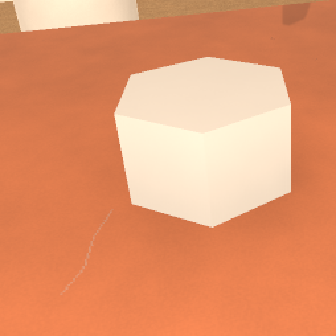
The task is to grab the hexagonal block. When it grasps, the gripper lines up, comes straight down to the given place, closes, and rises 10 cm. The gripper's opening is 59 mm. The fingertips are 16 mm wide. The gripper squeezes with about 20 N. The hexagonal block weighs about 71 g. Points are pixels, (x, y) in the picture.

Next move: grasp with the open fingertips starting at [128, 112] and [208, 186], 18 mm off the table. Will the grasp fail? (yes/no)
no
